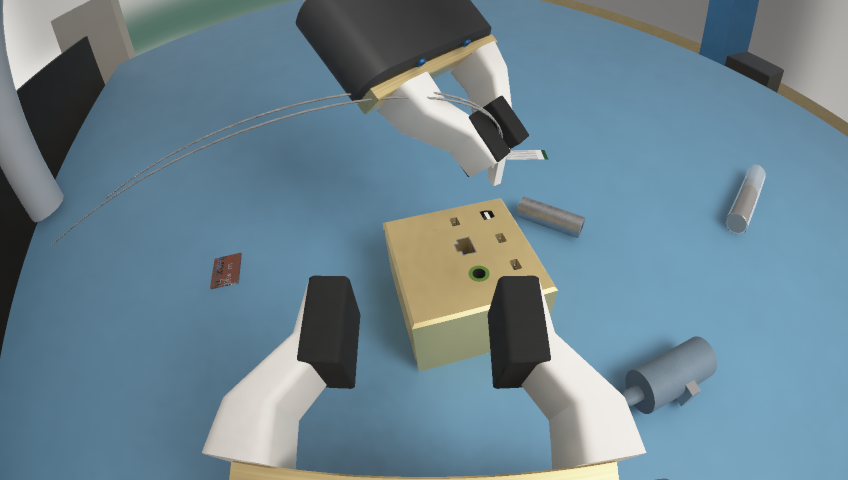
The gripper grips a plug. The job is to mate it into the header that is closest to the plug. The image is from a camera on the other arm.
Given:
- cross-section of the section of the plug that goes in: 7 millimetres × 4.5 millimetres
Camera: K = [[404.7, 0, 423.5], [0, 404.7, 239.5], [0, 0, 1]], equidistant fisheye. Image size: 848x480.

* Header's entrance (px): [500, 237]
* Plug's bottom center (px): [493, 180]
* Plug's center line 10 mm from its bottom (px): [496, 166]
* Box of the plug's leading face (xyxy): [486, 174, 500, 186]
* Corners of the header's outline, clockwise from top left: [494, 234], [502, 232], [507, 241], [499, 243]
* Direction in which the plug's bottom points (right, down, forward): [0.00, 0.57, 0.82]

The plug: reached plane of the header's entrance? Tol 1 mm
No
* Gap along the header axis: 41.0 mm
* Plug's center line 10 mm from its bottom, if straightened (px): [494, 164]
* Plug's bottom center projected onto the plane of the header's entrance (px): [490, 238]

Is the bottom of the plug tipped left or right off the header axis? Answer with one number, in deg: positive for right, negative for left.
-6

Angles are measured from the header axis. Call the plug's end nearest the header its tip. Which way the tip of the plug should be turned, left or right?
It should be turned to the right.

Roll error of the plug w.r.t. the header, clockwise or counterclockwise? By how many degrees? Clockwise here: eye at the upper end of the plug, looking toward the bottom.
Unclear from this view: probably between 1° counterclockwise and 30° counterclockwise. A closer look or another angle would help.

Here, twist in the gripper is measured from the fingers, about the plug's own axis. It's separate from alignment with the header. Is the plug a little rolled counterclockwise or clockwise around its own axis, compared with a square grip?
Clockwise

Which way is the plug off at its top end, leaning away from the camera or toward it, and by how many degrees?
Toward the camera, 10°

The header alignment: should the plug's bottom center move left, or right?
Right

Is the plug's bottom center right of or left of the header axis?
Left
